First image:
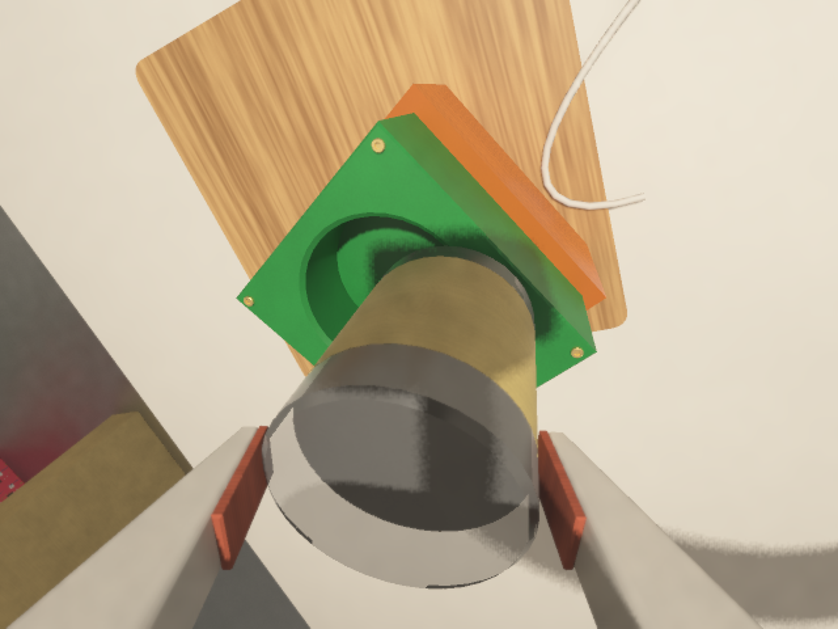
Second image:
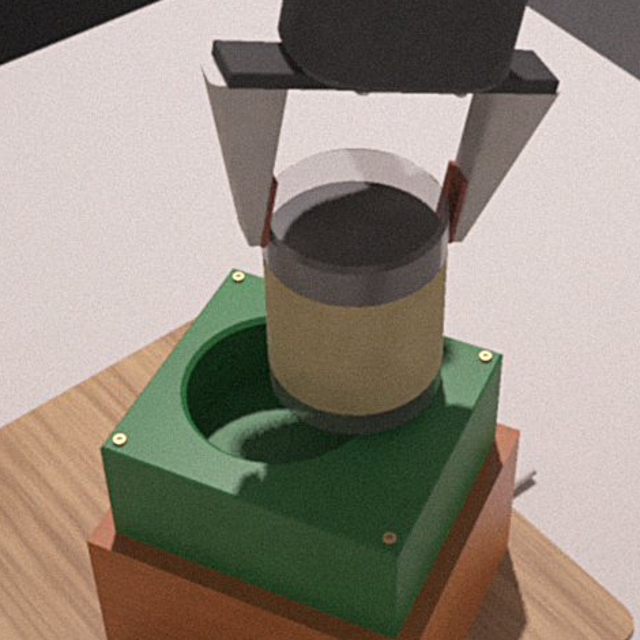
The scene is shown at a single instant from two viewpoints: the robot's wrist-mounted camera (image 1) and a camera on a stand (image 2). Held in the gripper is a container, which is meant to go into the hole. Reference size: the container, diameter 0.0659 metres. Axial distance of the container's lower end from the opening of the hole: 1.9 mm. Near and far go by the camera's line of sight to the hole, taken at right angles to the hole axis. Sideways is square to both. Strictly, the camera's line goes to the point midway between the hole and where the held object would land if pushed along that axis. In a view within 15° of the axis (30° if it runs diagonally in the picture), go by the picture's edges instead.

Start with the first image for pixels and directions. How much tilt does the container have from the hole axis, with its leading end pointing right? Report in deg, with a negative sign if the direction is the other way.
0
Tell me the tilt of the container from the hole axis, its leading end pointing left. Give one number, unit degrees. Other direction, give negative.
0
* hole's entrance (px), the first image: [383, 302]
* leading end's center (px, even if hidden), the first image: [451, 321]
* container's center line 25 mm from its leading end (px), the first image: [439, 355]
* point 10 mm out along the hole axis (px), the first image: [376, 314]
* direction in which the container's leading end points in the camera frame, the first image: [0.21, -0.46, 0.87]
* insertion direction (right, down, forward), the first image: [0.21, -0.46, 0.87]
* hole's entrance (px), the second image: [280, 385]
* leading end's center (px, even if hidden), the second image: [355, 371]
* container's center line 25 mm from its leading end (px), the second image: [355, 326]
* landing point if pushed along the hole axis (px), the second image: [355, 374]
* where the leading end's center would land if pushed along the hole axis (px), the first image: [452, 319]
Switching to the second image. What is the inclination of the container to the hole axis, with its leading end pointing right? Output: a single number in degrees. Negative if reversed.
0
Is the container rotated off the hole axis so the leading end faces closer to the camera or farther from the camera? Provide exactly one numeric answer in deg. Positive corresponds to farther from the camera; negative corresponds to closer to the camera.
0
